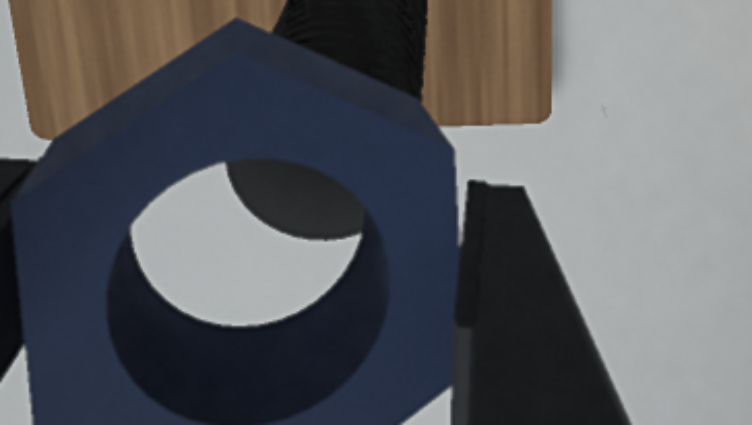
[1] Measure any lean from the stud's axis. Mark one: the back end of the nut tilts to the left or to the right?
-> right
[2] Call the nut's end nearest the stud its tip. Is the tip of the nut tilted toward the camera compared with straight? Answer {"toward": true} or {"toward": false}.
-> {"toward": false}
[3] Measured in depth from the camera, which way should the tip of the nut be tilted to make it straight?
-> Toward the camera
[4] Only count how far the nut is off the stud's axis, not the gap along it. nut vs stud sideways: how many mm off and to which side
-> 4.7 mm, left
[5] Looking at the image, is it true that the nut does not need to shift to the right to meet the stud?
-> No
